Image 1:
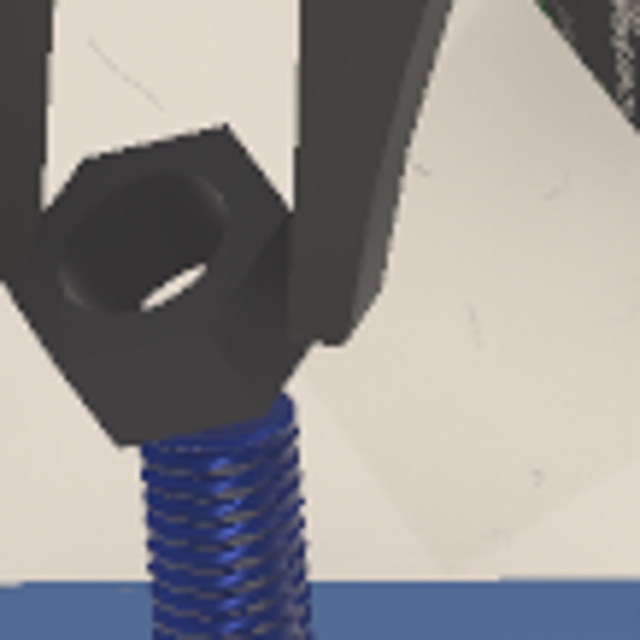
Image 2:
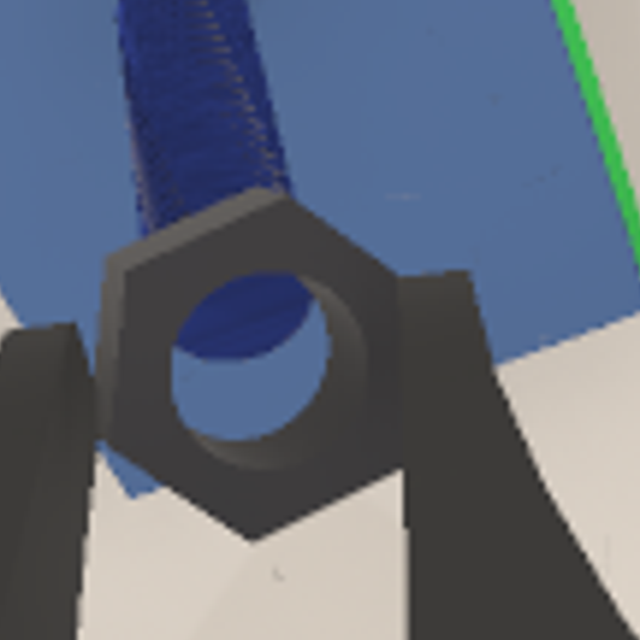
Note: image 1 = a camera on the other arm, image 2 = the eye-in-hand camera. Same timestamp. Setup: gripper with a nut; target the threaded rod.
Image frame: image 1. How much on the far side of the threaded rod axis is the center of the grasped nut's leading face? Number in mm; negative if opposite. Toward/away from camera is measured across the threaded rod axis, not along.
-1.7
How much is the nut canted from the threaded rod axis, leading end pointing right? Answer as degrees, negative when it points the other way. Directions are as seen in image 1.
+21
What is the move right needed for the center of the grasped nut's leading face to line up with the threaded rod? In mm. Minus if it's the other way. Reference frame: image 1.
+0.5
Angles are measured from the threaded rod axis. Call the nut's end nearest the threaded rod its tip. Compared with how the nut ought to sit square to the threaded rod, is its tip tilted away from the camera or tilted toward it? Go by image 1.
Away from the camera
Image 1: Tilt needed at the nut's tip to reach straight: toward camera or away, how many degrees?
Toward, 25°
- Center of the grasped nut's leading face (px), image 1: (203, 330)
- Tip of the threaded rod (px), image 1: (216, 408)
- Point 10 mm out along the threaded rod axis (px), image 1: (207, 282)
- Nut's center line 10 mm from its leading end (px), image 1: (144, 244)
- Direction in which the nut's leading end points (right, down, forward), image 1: [0.27, 0.61, 0.74]
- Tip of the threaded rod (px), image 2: (233, 303)
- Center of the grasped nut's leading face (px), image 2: (237, 348)
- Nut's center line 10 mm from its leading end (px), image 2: (269, 371)
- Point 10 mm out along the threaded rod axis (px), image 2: (250, 396)
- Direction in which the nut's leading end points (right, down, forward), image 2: [-0.25, -0.10, 0.96]
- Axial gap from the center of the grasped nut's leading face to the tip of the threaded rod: 7.0 mm
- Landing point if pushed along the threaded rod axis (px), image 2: (226, 285)
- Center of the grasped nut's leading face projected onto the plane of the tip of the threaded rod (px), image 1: (210, 418)
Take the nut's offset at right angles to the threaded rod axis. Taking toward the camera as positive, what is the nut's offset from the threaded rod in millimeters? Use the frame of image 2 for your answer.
1.8 mm
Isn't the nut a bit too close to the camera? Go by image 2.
Yes
